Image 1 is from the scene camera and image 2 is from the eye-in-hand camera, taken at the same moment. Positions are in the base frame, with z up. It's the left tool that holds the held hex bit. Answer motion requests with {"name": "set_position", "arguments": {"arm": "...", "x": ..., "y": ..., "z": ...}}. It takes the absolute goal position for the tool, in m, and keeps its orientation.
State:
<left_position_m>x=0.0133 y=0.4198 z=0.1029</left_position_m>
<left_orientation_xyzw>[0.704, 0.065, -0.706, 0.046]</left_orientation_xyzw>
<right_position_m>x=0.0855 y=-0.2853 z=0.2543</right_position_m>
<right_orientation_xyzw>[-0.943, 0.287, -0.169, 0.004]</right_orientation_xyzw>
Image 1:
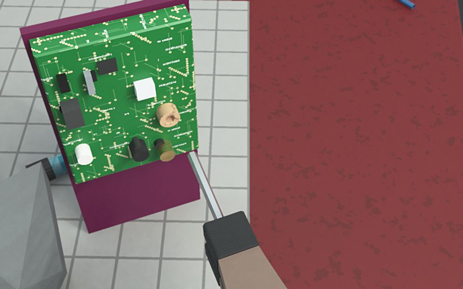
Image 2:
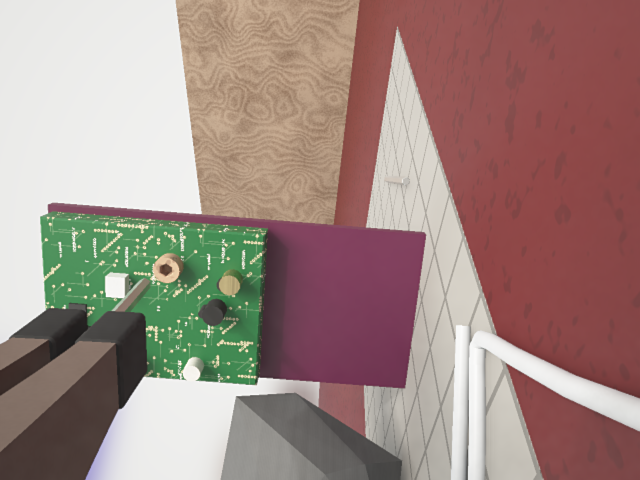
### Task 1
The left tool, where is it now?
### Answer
x=0.0133 y=0.4198 z=0.1029
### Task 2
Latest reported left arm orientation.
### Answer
[0.704, 0.065, -0.706, 0.046]
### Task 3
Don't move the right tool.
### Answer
{"name": "set_position", "arguments": {"arm": "right", "x": 0.0855, "y": -0.2853, "z": 0.2543}}
